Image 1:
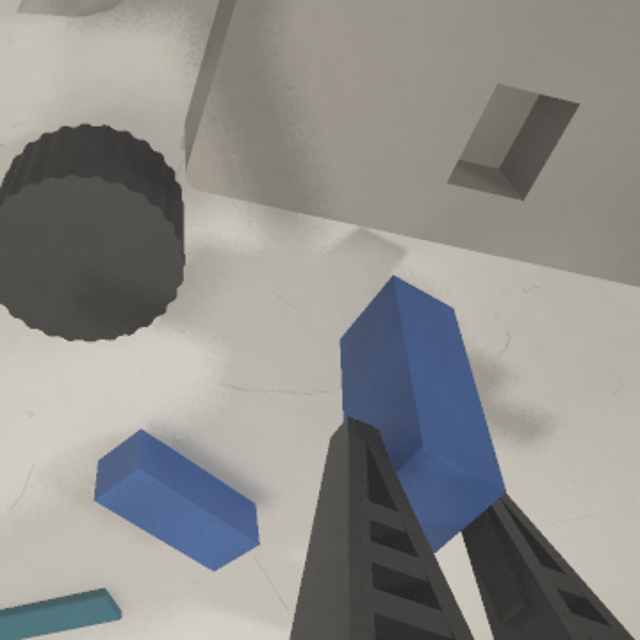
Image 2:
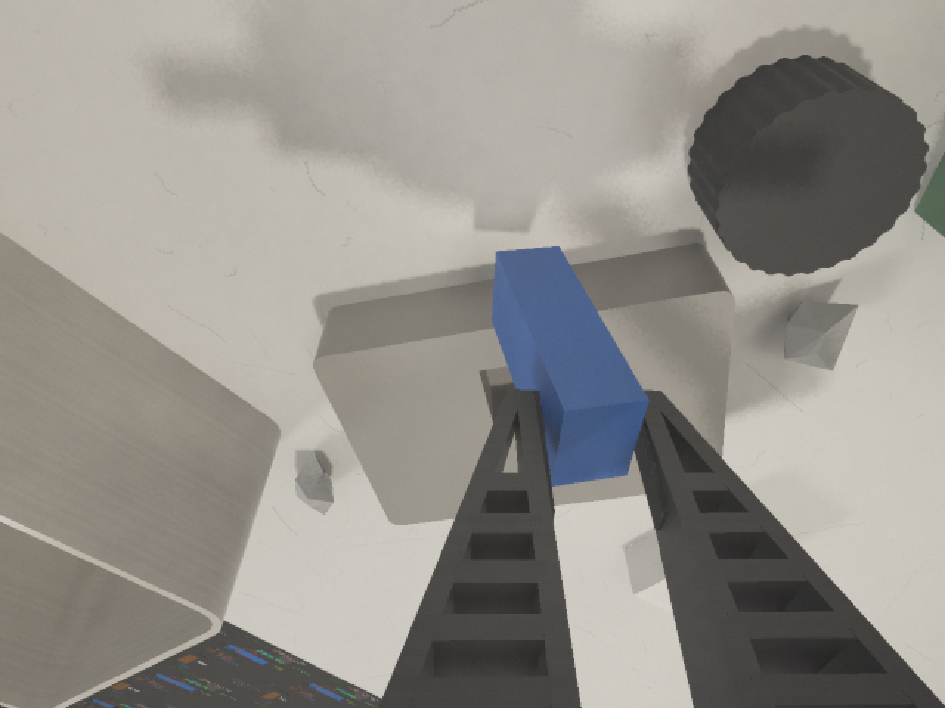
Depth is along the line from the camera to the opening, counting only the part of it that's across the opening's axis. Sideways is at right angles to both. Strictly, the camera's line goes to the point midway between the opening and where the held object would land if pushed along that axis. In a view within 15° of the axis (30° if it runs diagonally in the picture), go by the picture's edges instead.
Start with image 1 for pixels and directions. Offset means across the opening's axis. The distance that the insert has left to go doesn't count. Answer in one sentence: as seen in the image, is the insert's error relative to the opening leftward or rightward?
Its error is leftward.
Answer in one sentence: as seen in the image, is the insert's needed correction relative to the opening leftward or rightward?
Its needed correction is rightward.
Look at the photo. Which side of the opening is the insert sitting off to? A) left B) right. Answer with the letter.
A
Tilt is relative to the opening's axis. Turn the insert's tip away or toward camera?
toward
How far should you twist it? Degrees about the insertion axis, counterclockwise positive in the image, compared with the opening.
+13
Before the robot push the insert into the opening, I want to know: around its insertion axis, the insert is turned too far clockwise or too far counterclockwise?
Too far clockwise
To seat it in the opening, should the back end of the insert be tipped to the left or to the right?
right
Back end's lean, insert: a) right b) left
b
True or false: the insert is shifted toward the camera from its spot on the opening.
False
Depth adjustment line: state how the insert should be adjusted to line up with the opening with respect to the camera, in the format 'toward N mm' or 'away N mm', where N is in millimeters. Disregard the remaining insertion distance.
toward 22.6 mm
